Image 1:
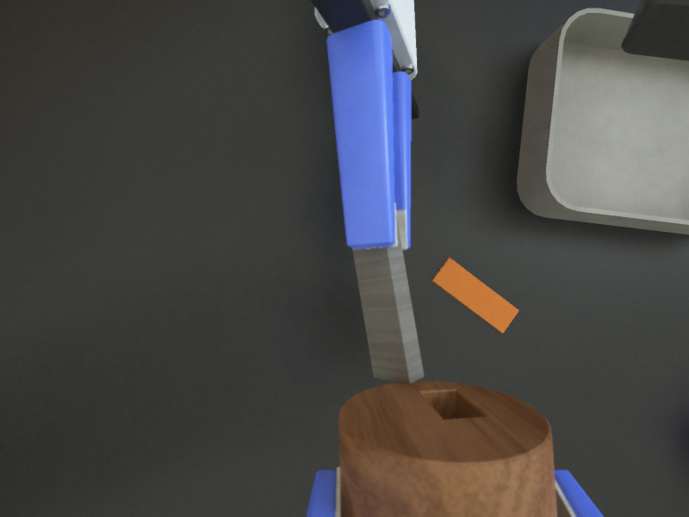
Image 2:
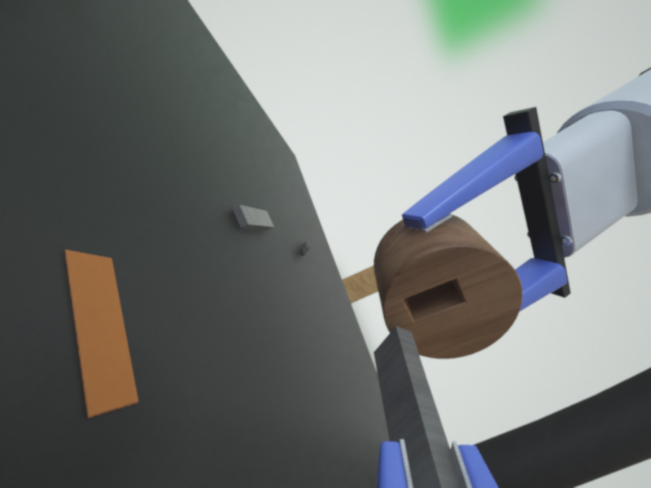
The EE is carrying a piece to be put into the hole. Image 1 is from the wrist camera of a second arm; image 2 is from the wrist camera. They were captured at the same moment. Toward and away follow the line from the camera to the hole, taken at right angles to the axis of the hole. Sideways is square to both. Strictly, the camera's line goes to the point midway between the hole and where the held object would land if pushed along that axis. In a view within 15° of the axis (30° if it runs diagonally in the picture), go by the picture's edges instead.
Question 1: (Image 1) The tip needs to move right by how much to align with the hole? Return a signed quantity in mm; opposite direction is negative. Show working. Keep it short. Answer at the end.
Tip at [398, 378], hole at [450, 402]
Gap along the axis ≈ 1.1 mm
Pushed straight in, it lands at [398, 381]
Its miss has a component of 51.0 px left
Scale that way ≈ 3.19 px/mm
Offset = 51.0 / 3.19 = 16.0 mm
Final answer: 16.0
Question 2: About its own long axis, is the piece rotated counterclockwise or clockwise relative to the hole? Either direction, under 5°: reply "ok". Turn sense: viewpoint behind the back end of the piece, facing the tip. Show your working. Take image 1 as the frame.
Across its tip, its midline runs from [381, 375] to [416, 381]
Matched to the hole, that would run from [393, 371] to [403, 385]
So it's rolled about 35° counterclockwise
Final answer: counterclockwise
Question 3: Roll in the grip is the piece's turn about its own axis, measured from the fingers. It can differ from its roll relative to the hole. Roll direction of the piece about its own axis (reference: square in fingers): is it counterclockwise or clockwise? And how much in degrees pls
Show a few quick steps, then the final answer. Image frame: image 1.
Across its tip, its midline runs from [381, 375] to [416, 381]
Square in the fingers, that would run from [376, 378] to [421, 377]
So it's rolled about 27° clockwise
Final answer: clockwise, 27°
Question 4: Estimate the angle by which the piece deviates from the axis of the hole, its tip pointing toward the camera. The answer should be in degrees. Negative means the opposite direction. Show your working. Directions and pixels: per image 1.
If it were straight, the piece would be seen about 74° from end-on
It's seen about 73° from end-on
Its back end leans 74 - 73 = 1° toward the camera, so its tip points away from the camera
Final answer: -1
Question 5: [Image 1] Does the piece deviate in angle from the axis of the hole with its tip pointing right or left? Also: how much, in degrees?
right, 7°
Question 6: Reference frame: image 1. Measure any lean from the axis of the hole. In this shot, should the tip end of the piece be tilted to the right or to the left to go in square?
It should be tilted to the left.
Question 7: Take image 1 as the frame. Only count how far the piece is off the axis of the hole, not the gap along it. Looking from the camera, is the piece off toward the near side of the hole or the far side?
Far side
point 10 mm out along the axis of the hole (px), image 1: [449, 367]
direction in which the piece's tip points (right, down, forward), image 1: [0.16, 0.99, -0.05]
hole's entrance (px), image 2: [434, 301]
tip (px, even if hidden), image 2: [391, 341]
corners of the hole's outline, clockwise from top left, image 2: [403, 300], [455, 279], [465, 302], [414, 321]
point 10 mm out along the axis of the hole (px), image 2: [441, 316]
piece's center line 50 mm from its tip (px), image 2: [425, 476]
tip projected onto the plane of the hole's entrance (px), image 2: [391, 339]
